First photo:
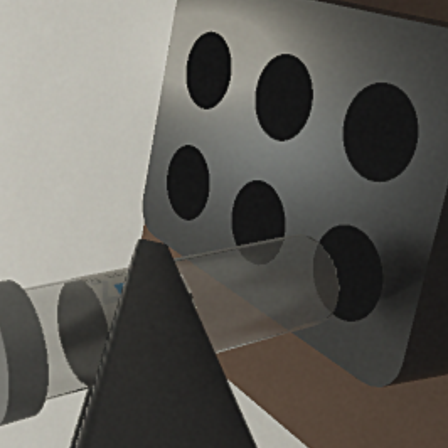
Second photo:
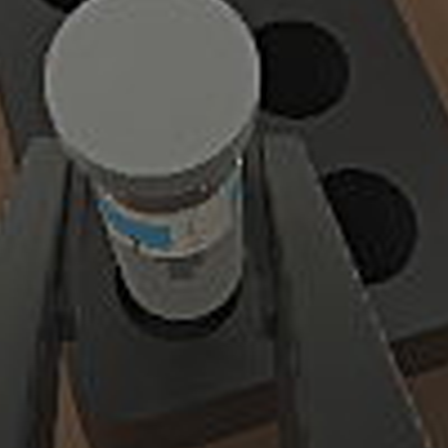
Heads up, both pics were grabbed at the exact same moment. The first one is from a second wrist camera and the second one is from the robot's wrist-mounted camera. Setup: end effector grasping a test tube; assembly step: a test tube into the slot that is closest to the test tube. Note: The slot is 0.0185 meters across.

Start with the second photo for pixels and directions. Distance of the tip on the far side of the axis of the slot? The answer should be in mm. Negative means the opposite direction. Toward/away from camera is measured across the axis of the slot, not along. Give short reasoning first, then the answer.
The second photo: tip at (182, 259), slot at (178, 277)
The first photo: tip at (309, 278), slot at (346, 272)
Let g be the gap along the axis, d the offset away from the second photo's camera, and s the offset to the right in the second photo
s ≈ 0.2 mm
In the second photo it looks 2.5 mm out along the axis: 0.32 g + 0.95 d = 2.5
In the first photo it looks 6.8 mm out along the axis: 0.71 g + 0.46 d - 0.54 s = 6.8
Solving: g = 10.3 mm, d = -0.8 mm
Answer: -0.8
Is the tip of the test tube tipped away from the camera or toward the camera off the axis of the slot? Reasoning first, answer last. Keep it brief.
If it were straight, the test tube would be seen about 20° from end-on
It's seen about 15° from end-on
Its tail end leans 20 - 15 = 5° toward the camera, so its tip points away from the camera
Answer: away
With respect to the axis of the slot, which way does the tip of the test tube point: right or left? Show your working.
Tip at (182, 259)
50 mm back along its center line: (161, 129)
If it were straight, that would be at (200, 97)
The difference has a component of 35.5 px left
At about 9.58 px/mm, that's 35.5 / 9.58 = 3.7 mm
Its tail end leans asin(3.7 / 50) = 4° that way, so its tip points right
Answer: right
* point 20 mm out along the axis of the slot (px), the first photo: (265, 279)
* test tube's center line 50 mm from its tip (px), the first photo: (70, 335)
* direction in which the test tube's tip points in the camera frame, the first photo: [0.83, -0.09, 0.55]
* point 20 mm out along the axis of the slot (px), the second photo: (184, 228)
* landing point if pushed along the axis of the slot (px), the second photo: (179, 283)
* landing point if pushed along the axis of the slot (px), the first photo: (349, 275)
